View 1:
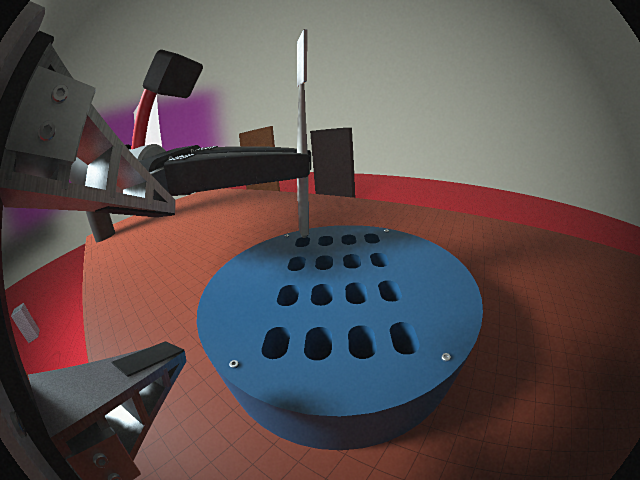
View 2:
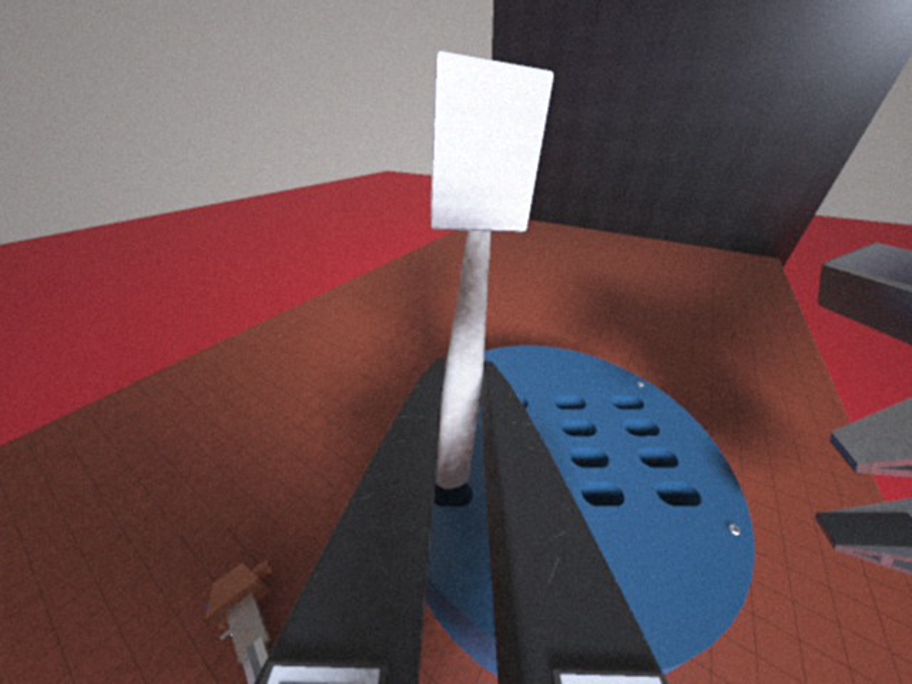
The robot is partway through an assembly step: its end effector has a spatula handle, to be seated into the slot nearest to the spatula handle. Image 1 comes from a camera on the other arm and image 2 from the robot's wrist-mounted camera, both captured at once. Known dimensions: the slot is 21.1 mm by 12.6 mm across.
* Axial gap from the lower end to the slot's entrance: 6.2 mm

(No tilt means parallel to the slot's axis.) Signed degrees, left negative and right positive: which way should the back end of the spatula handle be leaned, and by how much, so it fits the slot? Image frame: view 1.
-4°

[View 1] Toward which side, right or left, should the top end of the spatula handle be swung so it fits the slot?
left

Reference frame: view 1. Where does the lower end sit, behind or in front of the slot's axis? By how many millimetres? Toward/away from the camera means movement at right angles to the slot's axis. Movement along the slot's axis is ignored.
0.4 mm in front

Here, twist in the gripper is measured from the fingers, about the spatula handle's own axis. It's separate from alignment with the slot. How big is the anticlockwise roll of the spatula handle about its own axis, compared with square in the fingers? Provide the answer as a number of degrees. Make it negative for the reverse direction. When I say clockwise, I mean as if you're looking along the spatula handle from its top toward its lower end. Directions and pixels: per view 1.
+16

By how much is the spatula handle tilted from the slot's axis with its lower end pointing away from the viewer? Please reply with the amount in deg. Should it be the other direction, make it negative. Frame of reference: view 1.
+6

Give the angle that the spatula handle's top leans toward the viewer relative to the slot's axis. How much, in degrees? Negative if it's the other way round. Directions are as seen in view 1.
+6
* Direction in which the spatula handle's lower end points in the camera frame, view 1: [-0.01, 0.87, 0.50]
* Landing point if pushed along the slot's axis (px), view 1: (304, 241)
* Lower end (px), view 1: (304, 235)
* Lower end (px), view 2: (452, 483)
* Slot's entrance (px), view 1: (302, 241)

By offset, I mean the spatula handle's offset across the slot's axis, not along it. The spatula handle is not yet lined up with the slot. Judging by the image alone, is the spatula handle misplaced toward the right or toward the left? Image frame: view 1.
Toward the right

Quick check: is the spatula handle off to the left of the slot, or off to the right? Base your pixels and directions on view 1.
It's off to the right.
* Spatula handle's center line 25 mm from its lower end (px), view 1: (303, 208)
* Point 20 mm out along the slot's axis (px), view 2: (451, 471)
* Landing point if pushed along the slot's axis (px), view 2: (452, 490)
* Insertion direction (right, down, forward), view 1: [0.08, 0.91, 0.41]

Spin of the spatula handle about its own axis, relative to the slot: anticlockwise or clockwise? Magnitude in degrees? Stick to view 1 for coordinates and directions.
16° anticlockwise

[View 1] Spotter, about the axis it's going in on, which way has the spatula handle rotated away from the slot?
Counterclockwise
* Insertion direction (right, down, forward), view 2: [0.01, 0.82, 0.57]
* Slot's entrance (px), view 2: (452, 494)
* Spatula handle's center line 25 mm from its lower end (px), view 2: (455, 448)

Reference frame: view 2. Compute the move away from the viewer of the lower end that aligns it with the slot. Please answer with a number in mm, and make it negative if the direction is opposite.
-1.9

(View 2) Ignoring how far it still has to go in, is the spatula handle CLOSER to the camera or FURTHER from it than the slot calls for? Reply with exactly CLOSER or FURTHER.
FURTHER
